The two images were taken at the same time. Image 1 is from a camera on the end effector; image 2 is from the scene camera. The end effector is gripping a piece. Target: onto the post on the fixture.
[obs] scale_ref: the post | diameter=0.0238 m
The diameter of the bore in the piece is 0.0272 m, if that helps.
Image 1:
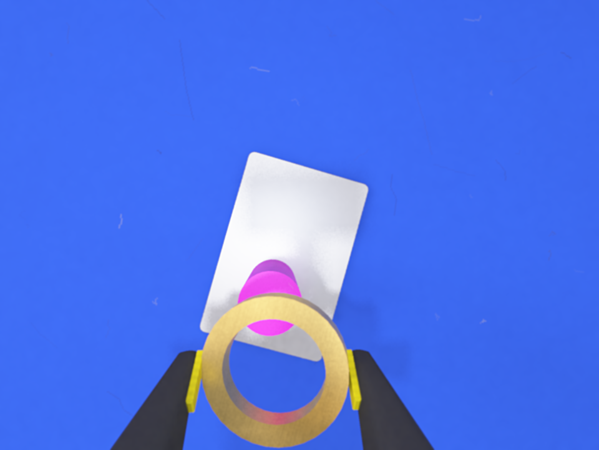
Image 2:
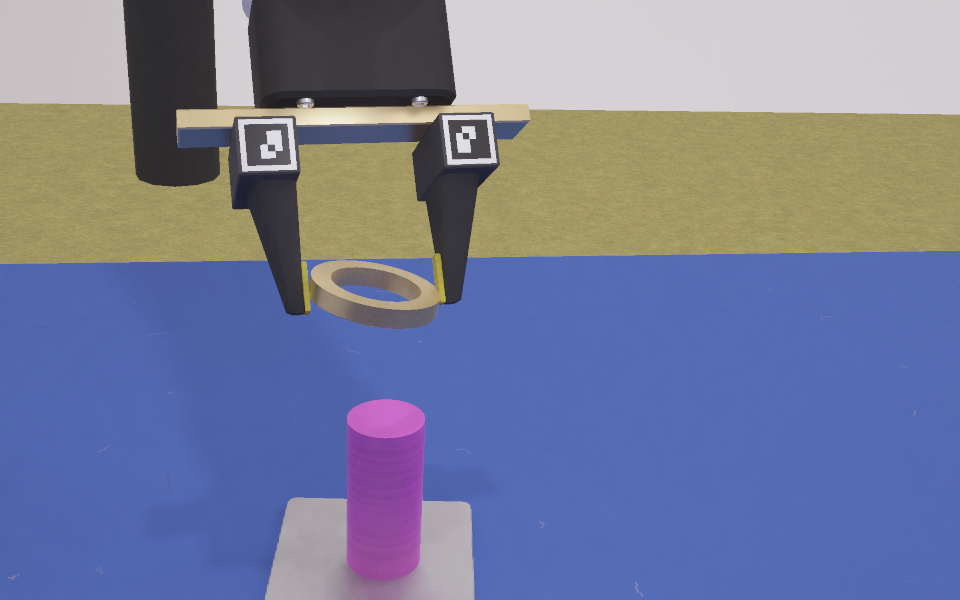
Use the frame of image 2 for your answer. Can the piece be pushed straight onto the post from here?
No. Tilt the piece's rear end 10° left and 3° towards the camera, pivoting on its leading end. Shift the piece 4.6 mm right and 8.3 mm towards the camera. Then guide it straight on.
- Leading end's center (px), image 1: [277, 363]
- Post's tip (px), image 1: [270, 303]
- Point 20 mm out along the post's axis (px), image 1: [269, 316]
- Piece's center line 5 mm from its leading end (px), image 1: [273, 370]
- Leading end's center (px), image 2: [372, 302]
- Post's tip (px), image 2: [386, 418]
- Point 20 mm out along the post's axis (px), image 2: [387, 359]
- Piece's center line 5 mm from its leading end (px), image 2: [375, 287]
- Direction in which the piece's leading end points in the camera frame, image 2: [-0.22, 0.92, 0.32]
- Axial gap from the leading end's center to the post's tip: 34.7 mm
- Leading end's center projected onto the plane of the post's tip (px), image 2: [371, 404]
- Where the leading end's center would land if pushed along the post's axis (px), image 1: [277, 328]
